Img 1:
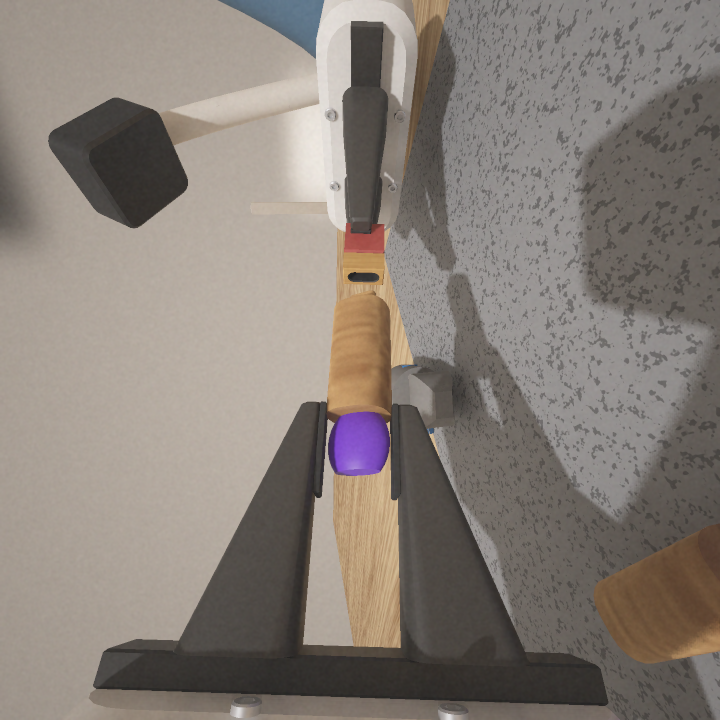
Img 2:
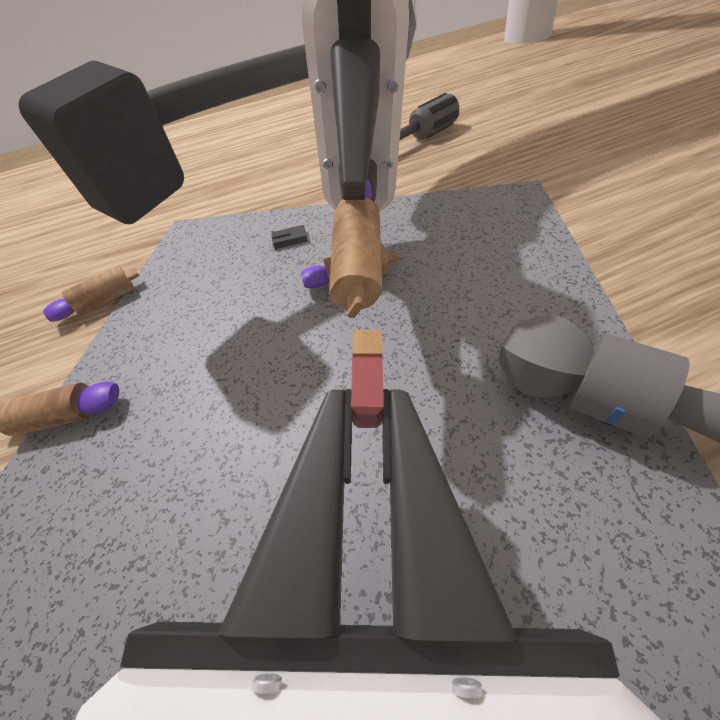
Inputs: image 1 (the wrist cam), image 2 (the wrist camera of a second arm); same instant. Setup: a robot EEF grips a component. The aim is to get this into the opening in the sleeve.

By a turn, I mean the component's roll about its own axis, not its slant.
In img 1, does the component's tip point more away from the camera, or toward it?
Away
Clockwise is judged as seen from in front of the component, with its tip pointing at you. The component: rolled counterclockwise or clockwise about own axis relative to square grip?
Clockwise
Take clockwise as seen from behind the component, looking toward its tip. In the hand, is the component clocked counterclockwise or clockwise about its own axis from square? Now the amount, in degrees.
Counterclockwise, 25°
